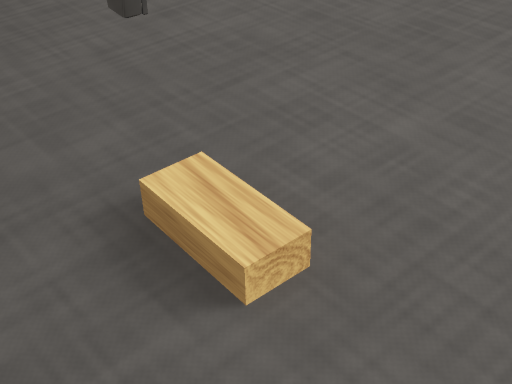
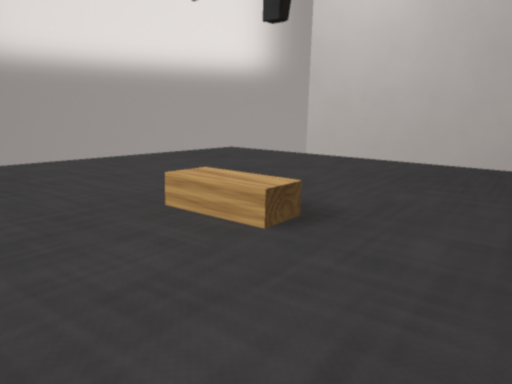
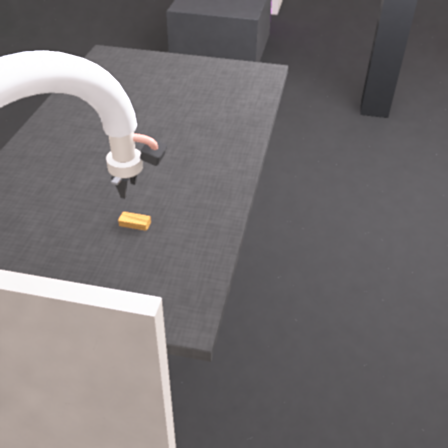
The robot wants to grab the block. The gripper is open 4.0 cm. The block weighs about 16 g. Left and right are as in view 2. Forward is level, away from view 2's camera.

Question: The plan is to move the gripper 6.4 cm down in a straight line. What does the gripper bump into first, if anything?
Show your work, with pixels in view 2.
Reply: Path of the gripper's tip: (239, 10) to (237, 166)
Height above the table: 8.6 cm to 2.2 cm
Nothing is in the way.
Answer: Nothing
